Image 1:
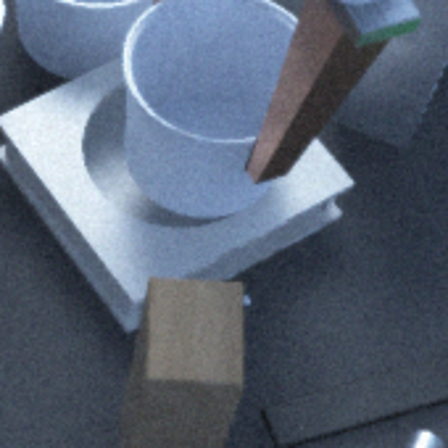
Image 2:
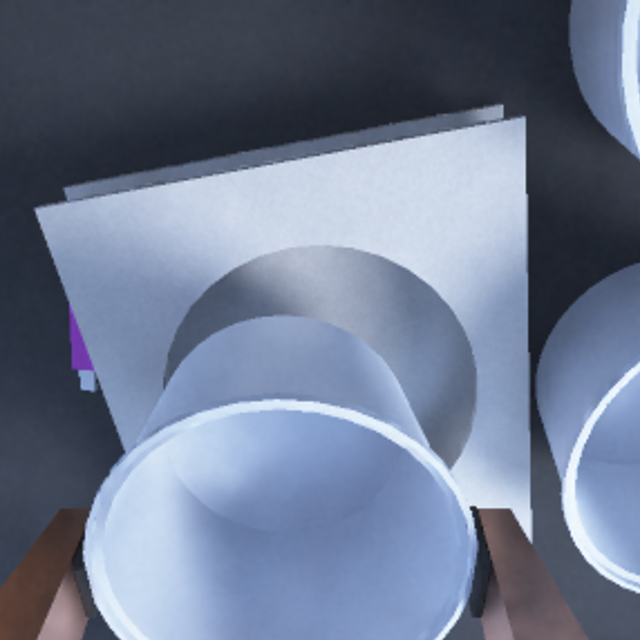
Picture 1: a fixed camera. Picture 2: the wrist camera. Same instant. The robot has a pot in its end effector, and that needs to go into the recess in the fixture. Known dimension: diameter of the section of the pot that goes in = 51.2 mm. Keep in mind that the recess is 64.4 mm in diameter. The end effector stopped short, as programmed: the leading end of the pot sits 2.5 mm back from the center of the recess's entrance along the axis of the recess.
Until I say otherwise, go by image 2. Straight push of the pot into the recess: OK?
No. Shift the pot 7 mm right and 6 mm closer to the camera. Then guide it straight in.
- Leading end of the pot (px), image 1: [200, 155]
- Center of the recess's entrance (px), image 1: [176, 147]
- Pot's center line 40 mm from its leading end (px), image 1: [219, 74]
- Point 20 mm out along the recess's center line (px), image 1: [183, 110]
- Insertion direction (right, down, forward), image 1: [0.00, 0.39, 0.92]
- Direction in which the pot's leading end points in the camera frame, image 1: [-0.01, 0.43, 0.90]
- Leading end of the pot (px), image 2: [285, 435]
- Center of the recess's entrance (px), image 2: [321, 406]
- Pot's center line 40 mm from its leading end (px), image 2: [283, 555]
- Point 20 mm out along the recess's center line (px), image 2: [321, 454]
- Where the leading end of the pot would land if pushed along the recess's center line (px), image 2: [285, 429]
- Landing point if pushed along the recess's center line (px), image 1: [199, 159]
